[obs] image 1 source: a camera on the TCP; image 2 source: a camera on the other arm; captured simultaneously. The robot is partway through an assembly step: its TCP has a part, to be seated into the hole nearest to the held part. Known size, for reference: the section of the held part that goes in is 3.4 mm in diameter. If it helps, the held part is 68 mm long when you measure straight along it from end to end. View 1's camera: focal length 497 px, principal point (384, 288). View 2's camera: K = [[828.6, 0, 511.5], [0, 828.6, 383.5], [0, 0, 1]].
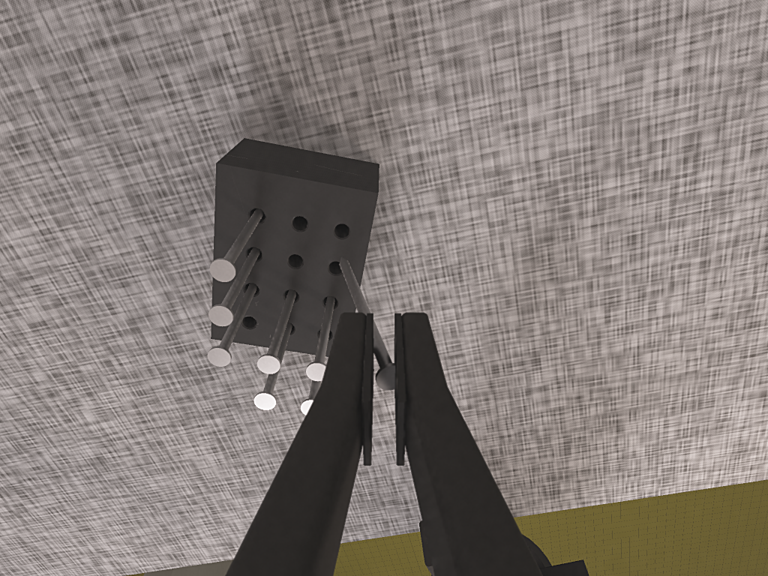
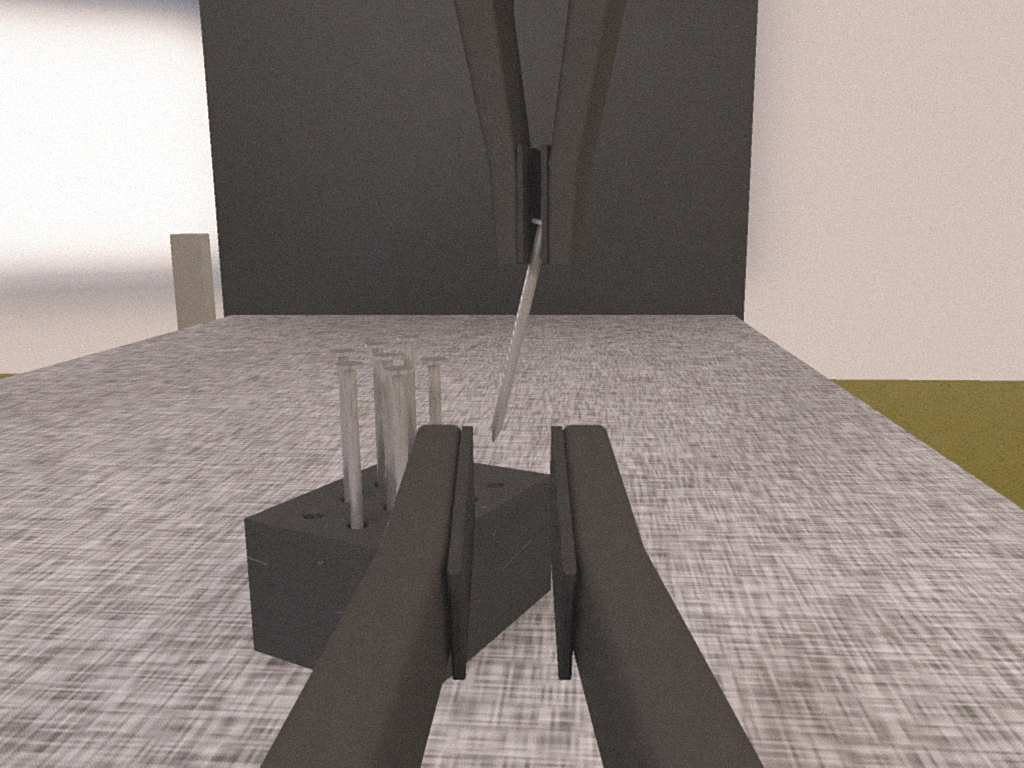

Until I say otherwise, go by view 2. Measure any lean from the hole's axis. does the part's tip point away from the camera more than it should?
yes
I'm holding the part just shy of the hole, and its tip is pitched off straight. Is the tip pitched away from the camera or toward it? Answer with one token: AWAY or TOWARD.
AWAY
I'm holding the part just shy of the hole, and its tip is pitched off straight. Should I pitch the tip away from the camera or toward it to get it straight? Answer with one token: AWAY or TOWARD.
TOWARD
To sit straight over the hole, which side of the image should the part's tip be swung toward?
Right
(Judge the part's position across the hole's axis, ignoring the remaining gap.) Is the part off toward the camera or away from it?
toward
